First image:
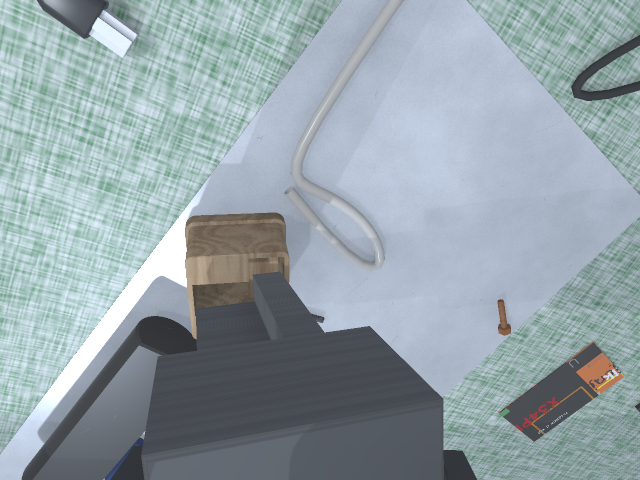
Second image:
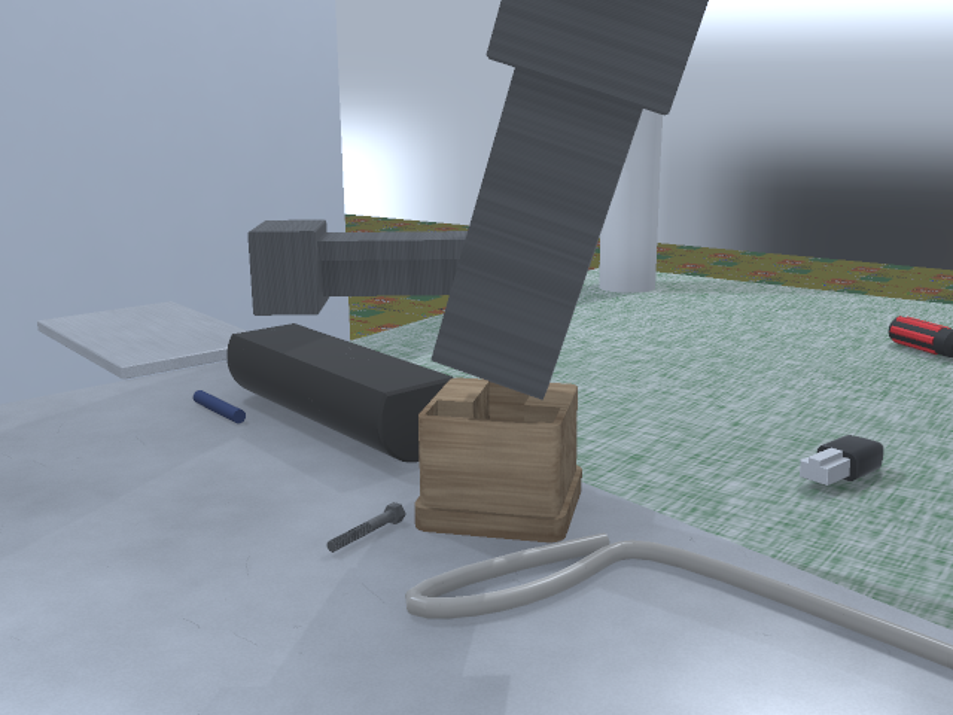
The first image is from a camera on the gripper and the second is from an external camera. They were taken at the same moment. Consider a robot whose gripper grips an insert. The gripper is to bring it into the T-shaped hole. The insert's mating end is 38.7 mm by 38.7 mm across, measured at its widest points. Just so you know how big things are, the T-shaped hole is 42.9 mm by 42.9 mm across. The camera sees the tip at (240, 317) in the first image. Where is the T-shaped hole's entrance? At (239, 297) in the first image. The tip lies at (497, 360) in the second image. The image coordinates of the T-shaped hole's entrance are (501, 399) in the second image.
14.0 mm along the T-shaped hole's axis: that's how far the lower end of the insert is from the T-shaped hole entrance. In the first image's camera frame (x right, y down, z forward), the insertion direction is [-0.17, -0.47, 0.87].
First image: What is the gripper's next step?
Swing the insert's back end 4.3° left and 17.8° farther from the camera, pivoting on its tip. Then slide it straight in.
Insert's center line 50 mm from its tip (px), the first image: (254, 362)
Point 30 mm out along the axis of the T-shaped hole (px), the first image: (241, 338)
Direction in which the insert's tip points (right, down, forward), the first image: [-0.25, -0.17, 0.95]
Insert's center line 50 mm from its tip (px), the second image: (541, 223)
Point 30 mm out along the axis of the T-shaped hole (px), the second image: (500, 314)
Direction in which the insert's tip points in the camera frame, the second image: [-0.27, 0.88, 0.38]
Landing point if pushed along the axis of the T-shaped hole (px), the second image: (498, 399)
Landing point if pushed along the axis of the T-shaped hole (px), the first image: (239, 299)
